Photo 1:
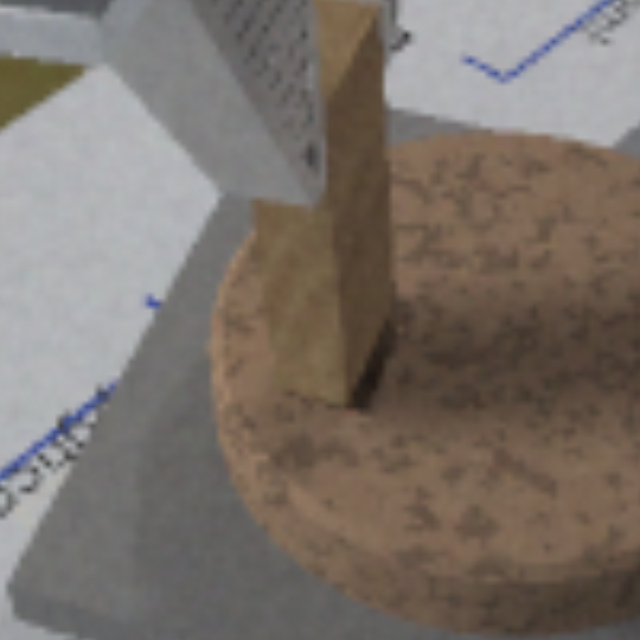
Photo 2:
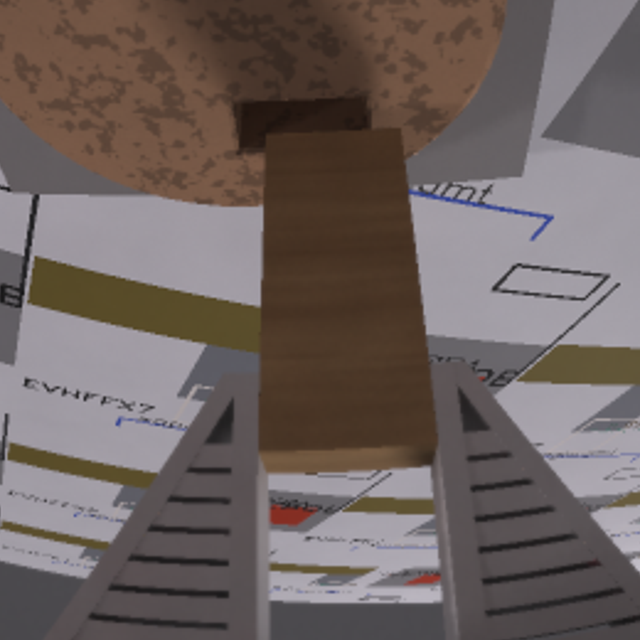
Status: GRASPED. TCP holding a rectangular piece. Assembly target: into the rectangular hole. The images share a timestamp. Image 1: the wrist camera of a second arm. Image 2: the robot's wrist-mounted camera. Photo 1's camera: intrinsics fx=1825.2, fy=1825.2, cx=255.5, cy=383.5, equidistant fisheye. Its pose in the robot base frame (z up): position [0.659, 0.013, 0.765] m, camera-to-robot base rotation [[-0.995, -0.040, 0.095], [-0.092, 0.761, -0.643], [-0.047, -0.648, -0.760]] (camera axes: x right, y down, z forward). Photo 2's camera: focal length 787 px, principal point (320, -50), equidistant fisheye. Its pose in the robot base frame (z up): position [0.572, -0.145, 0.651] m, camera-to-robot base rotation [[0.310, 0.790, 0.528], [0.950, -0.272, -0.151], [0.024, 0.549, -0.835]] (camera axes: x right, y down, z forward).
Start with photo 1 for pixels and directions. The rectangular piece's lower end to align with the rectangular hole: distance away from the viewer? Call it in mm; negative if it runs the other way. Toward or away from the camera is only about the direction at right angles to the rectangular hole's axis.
+5.4
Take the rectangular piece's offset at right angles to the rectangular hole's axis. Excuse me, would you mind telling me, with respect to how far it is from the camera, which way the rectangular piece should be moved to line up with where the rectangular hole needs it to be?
Farther from the camera
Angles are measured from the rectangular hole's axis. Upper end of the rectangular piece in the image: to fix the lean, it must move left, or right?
right
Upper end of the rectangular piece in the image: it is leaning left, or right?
left
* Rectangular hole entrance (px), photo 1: (350, 343)
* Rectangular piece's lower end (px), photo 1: (336, 342)
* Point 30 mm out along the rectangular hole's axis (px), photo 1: (349, 207)
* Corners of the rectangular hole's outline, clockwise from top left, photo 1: (339, 281), (411, 299), (363, 410), (287, 390)
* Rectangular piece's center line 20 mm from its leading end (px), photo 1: (328, 249)
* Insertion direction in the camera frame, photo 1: [0.05, 0.65, 0.76]
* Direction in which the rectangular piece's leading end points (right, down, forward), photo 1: [0.09, 0.66, 0.75]
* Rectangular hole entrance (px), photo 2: (301, 126)
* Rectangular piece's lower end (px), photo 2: (334, 152)
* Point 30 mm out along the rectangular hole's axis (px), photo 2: (302, 261)
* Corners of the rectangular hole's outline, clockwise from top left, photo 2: (231, 105), (367, 99), (367, 145), (239, 151)
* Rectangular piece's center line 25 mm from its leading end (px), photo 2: (340, 271)
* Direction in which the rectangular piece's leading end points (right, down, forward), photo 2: [-0.02, -0.59, 0.81]
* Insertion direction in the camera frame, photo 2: [-0.02, -0.55, 0.84]
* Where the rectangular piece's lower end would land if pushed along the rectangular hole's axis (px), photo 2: (332, 126)
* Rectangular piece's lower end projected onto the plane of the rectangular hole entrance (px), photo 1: (337, 369)
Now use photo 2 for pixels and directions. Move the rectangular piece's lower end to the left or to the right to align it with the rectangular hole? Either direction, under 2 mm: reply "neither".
Left
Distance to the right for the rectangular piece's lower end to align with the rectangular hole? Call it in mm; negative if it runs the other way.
-5.8
